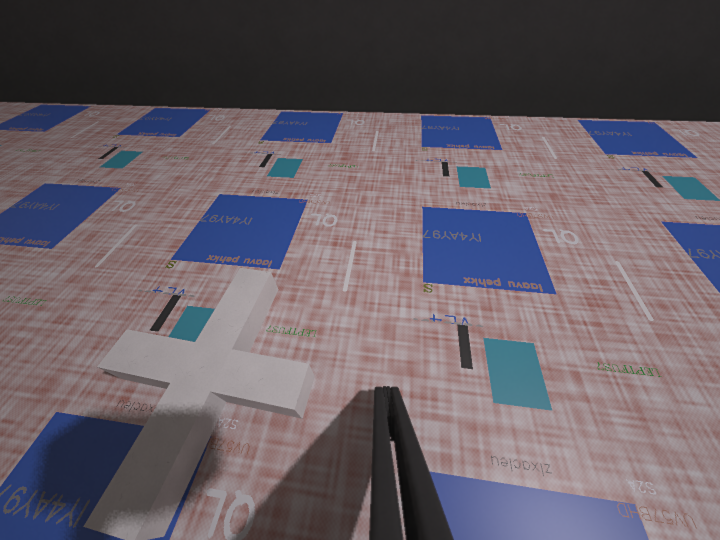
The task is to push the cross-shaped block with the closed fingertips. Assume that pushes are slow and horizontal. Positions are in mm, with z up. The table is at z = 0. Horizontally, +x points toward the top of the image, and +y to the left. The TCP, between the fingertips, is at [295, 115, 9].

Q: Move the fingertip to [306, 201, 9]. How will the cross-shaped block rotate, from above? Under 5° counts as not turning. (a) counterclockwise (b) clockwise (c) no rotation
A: c

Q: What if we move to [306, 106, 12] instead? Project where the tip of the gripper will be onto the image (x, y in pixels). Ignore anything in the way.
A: [401, 374]

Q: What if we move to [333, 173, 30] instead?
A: [282, 317]

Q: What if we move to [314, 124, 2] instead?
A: [368, 366]

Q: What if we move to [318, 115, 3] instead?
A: [383, 359]
